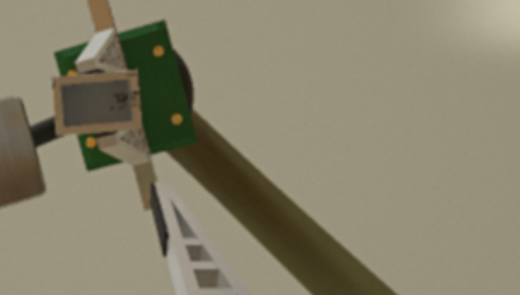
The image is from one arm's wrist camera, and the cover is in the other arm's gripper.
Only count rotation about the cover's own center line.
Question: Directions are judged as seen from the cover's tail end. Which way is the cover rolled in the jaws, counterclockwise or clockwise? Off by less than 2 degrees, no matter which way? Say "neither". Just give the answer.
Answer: counterclockwise

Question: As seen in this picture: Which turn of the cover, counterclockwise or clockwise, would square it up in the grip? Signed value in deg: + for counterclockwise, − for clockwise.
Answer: 10.7
